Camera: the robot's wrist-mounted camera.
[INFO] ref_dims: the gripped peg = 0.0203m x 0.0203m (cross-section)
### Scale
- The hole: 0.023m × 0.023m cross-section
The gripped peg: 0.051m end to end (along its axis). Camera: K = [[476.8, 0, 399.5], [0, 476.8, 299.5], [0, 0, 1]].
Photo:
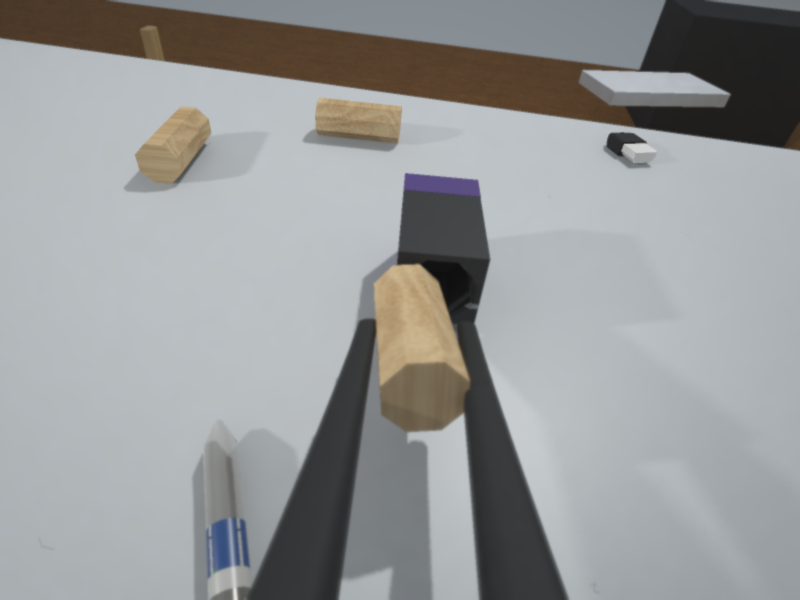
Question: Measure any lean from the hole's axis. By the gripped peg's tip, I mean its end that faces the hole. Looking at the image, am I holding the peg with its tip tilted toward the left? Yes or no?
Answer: Yes
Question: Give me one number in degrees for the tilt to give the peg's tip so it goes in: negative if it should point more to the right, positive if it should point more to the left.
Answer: -7°
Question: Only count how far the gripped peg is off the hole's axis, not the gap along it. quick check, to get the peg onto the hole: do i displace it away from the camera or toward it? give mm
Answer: away from the camera, 2.3 mm
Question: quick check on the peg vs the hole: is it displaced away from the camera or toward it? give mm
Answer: toward the camera, 2.3 mm
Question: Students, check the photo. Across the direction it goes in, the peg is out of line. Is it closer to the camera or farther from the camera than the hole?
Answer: Closer
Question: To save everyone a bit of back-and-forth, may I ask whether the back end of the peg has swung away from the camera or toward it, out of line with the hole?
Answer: Toward
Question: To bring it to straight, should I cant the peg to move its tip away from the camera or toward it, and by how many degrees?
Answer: Tip toward the camera, 12°
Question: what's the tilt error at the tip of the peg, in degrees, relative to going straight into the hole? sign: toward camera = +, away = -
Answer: -12°
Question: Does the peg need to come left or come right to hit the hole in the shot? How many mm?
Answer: Right, 10.5 mm
